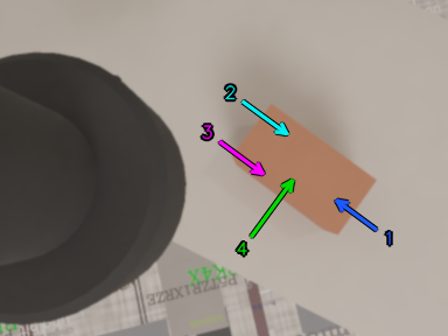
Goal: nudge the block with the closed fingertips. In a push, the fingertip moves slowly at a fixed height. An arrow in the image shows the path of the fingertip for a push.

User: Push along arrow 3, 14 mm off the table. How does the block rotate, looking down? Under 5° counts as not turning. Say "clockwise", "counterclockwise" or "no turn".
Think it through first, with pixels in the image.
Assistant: The push goes from [220, 142] to [262, 173].
In the image, it goes mostly right.
The center of mass is at [299, 171].
The push's line passes below the center of mass.
Pushing right, below the center of mass, turns it counterclockwise.
Answer: counterclockwise
